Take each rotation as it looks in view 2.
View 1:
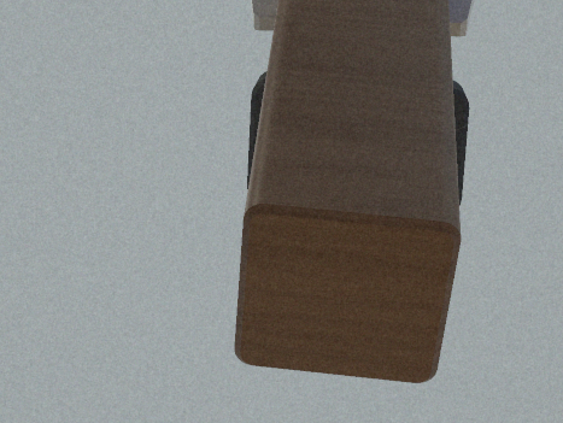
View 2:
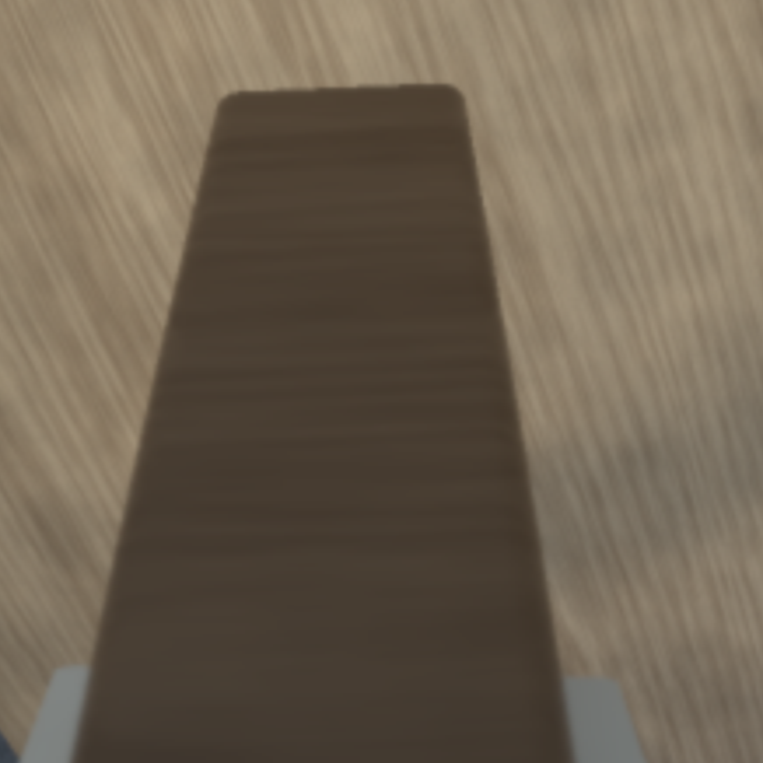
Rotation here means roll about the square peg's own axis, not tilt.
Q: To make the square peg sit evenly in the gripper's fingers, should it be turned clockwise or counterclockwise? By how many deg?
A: Clockwise, 4°
